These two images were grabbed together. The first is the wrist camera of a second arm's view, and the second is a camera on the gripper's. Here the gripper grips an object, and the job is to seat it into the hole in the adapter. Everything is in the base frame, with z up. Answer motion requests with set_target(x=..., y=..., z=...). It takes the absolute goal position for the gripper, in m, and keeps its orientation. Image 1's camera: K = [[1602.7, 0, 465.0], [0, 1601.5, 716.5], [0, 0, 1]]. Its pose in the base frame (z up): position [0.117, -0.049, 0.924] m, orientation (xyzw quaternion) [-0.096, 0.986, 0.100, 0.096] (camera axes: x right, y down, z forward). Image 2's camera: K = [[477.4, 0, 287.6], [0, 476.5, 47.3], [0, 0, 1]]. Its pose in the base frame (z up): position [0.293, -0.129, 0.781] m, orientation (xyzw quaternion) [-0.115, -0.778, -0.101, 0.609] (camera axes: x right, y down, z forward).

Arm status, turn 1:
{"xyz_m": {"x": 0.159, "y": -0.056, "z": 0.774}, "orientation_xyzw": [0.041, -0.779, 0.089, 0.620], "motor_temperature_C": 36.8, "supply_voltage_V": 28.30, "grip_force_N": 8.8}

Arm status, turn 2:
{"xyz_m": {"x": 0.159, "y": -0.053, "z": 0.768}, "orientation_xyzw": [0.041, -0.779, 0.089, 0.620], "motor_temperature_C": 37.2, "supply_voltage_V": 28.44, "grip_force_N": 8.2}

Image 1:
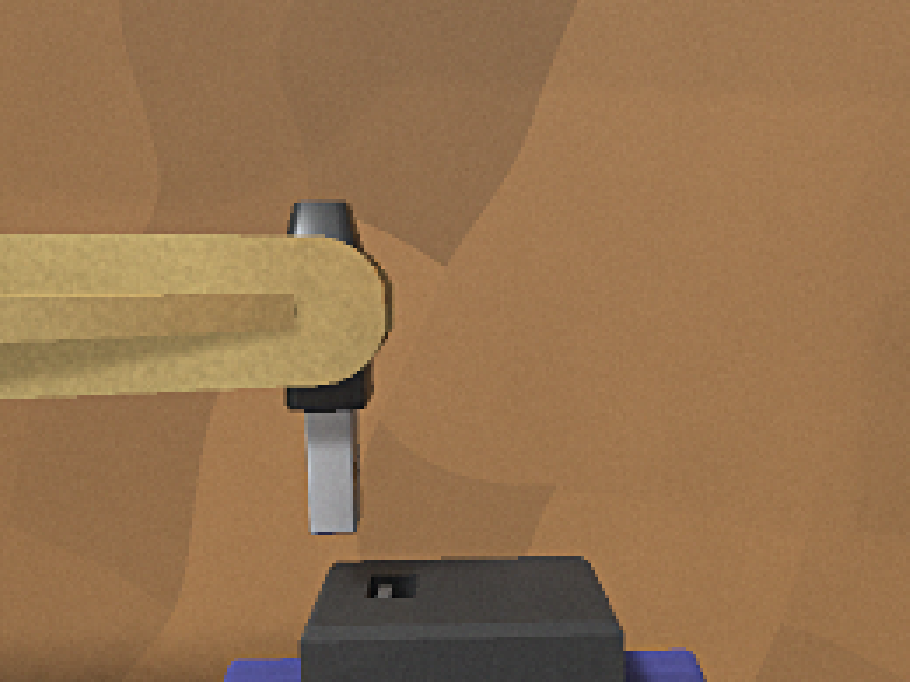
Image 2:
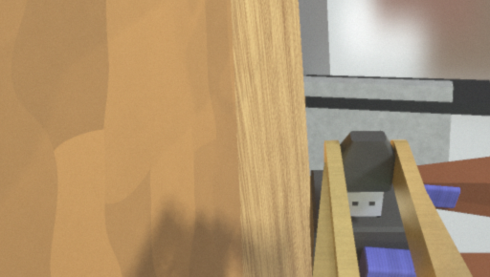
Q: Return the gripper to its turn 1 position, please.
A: set_target(x=0.159, y=-0.056, z=0.774)

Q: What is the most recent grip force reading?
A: 8.2 N
